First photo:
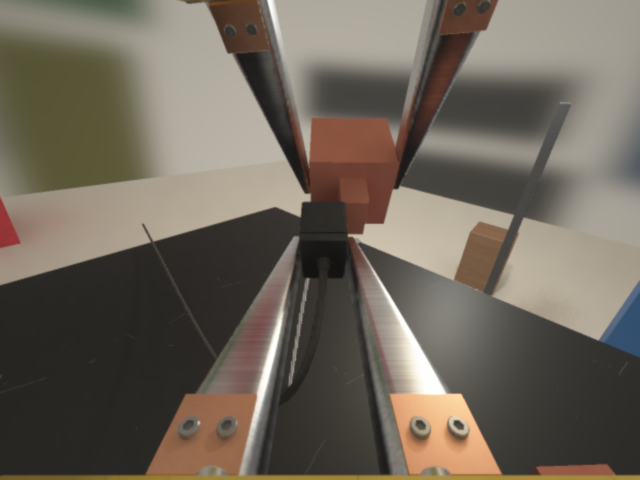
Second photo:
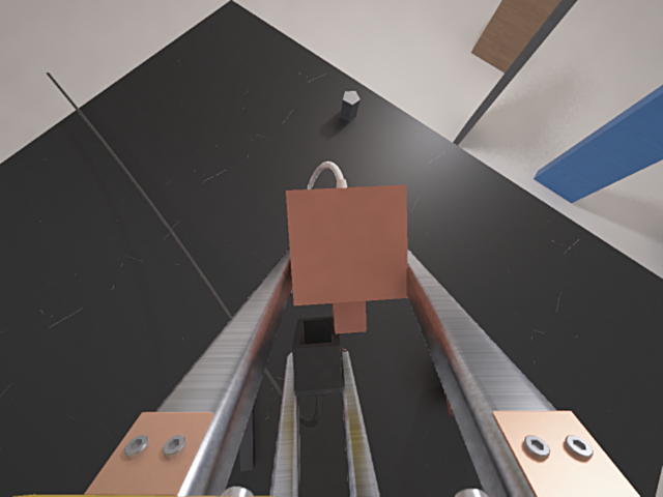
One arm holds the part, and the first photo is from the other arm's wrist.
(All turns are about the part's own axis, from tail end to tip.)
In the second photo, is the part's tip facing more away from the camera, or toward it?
Away
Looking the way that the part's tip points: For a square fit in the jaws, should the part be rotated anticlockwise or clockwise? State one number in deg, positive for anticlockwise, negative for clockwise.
-5
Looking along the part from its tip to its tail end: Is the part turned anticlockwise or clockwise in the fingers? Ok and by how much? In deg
5 degrees clockwise
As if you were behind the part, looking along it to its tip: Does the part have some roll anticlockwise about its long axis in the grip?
Yes
